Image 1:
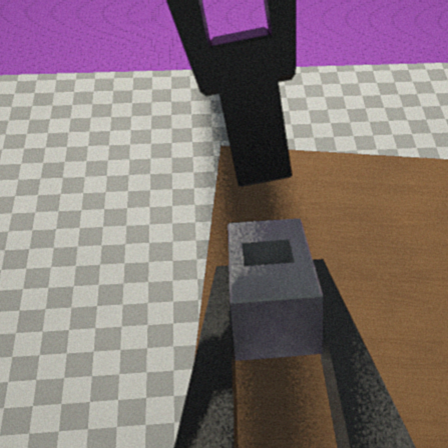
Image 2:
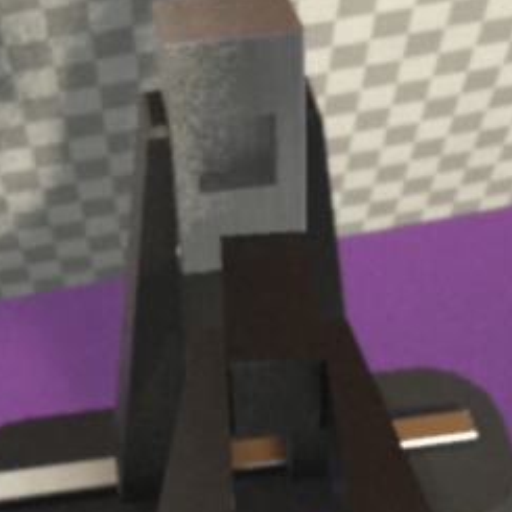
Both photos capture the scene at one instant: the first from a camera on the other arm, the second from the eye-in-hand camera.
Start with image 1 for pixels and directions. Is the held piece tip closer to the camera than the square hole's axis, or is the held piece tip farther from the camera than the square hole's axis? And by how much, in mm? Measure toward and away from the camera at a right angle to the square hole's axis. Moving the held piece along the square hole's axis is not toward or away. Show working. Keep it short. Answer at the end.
Image 1: tip at (263, 173), square hole at (267, 252)
Image 2: tip at (263, 265), square hole at (236, 154)
Let g be the gap along the axis, d the offset away from image 1's camera, and s the offset to the right in image 1
s ≈ 0.2 mm
In image 1 it looks 21.7 mm out along the axis: 0.88 g + 0.48 d = 21.7
In image 2 it looks 19.7 mm out along the axis: 0.5 g - 0.83 d + 0.24 s = 19.7
Solving: g = 28.3 mm, d = -6.6 mm
So: closer, 6.6 mm
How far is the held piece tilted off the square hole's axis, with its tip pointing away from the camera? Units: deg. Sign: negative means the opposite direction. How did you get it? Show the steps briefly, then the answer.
Tip at (263, 173)
30 mm back along its center line: (243, 59)
If it were straight, that would be at (257, 57)
The difference has a component of 0.2 px closer to the camera
At about 0.74 px/mm, that's 0.2 / 0.74 = 0.3 mm
Its tail end leans asin(0.3 / 30) = 1° that way, so its tip points farther from the camera
So: 1
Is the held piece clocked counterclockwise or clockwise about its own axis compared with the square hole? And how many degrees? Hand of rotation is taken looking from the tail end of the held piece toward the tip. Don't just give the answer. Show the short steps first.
Across its tip, its midline runs from (240, 178) to (287, 169)
Matched to the square hole, that would run from (240, 178) to (287, 169)
So it's rolled about 0°
So: 0°
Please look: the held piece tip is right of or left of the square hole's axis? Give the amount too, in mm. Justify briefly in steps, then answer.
Tip at (263, 173), square hole at (267, 252)
Gap along the axis ≈ 28.2 mm
Pushed straight in, it lands at (268, 262)
Its miss has a component of 0.8 px right
Scale that way ≈ 3.26 px/mm
Offset = 0.8 / 3.26 = 0.2 mm
So: right, 0.2 mm
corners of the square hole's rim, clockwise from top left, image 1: (241, 242), (289, 239), (294, 262), (243, 266)
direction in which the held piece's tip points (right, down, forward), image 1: [0.17, 0.83, 0.54]
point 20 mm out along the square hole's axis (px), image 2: (254, 209)
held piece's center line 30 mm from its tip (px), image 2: (274, 376)
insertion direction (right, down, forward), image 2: [-0.15, -0.62, 0.77]
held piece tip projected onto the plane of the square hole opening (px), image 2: (238, 184)
